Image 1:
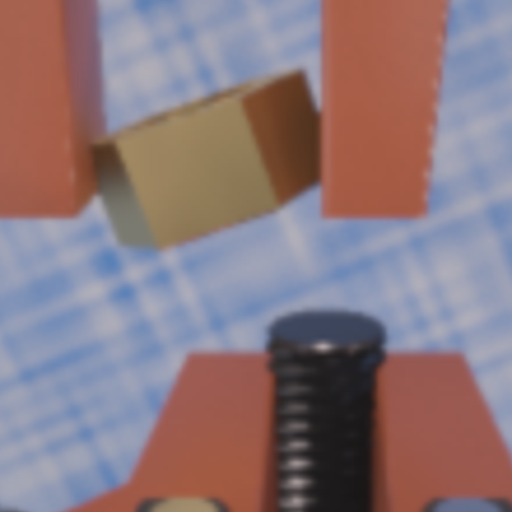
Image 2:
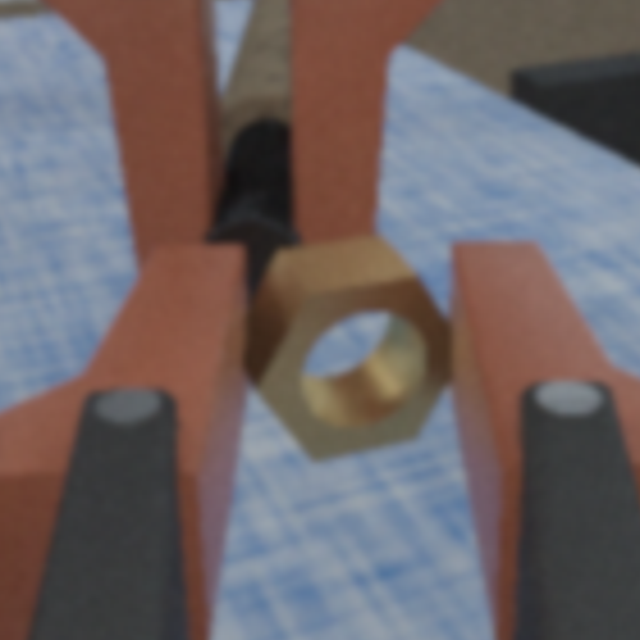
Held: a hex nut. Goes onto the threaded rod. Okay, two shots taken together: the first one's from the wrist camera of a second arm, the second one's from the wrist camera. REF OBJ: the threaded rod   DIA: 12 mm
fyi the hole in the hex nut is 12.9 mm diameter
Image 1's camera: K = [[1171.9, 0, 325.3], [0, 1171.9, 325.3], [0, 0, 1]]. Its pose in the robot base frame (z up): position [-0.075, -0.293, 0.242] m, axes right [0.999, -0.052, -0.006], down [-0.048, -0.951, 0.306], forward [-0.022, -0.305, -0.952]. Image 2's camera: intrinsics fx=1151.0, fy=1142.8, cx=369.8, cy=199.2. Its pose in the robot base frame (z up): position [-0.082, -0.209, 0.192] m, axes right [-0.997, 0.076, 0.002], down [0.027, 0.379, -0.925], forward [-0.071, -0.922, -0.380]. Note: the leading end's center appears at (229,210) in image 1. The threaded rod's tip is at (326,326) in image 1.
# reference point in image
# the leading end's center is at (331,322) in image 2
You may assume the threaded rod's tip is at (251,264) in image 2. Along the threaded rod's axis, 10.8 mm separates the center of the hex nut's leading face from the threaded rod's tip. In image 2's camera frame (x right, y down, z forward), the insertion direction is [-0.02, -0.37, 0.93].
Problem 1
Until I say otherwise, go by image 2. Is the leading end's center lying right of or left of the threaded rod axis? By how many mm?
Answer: 9.3 mm right

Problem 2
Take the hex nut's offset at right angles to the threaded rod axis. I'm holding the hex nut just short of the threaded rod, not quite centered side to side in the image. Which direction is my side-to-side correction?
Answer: Leftward.

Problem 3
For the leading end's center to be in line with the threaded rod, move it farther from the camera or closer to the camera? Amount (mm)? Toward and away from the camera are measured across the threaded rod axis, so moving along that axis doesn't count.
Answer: 0.9 mm closer

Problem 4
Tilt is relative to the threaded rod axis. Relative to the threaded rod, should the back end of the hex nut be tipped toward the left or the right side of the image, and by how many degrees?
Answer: Toward the left side, 19 degrees

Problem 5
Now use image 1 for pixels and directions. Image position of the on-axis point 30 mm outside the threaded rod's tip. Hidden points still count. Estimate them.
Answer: (326,0)

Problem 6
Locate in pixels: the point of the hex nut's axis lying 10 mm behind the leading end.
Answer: (191,109)

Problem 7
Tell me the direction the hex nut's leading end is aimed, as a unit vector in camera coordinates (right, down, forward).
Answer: [0.33, 0.91, 0.27]

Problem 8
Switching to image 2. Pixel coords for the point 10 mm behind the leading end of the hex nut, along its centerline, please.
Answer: (364,370)

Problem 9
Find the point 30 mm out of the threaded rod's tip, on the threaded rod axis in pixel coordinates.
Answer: (226,406)

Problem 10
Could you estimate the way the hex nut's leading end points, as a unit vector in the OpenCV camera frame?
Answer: [-0.35, -0.37, 0.86]

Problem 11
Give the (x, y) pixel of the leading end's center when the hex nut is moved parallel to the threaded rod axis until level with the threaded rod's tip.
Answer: (332,278)

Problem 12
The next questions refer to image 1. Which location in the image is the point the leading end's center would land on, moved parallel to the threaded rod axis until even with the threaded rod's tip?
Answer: (232,319)
